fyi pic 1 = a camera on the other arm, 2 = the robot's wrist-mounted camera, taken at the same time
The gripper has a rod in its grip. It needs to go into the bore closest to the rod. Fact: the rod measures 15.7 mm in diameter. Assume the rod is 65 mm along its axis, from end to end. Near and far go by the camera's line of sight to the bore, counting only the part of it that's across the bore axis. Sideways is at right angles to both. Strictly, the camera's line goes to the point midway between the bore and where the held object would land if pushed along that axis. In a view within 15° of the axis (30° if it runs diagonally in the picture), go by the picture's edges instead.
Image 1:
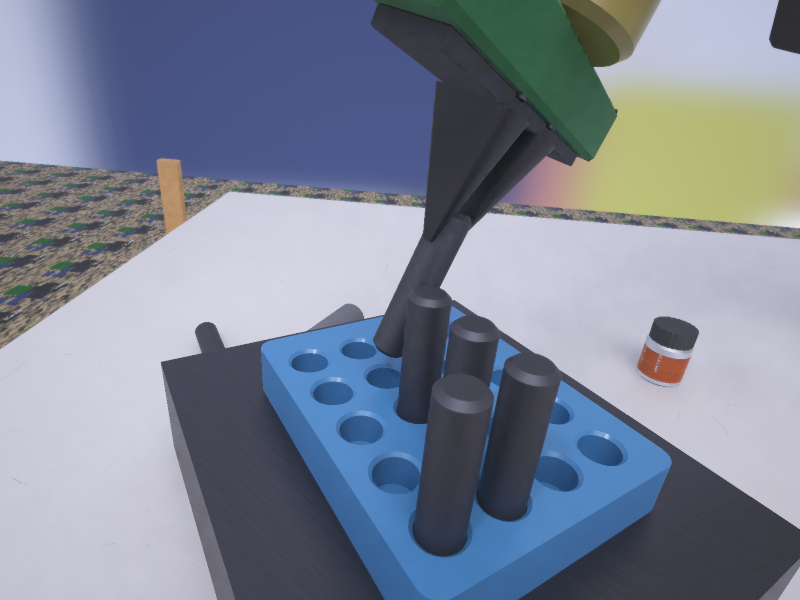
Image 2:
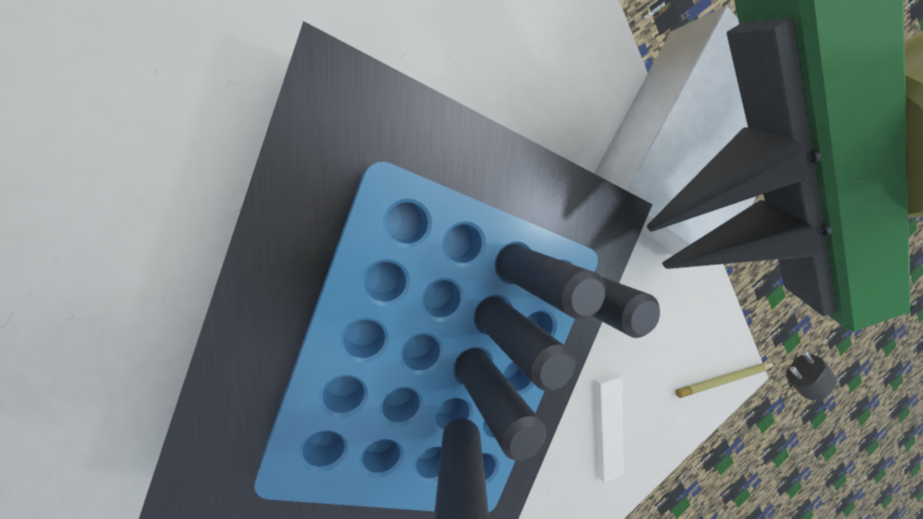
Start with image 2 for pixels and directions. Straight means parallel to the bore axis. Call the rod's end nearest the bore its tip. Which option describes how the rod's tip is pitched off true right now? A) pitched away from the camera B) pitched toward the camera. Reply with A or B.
A

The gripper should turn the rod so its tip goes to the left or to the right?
So the tip goes to the left.
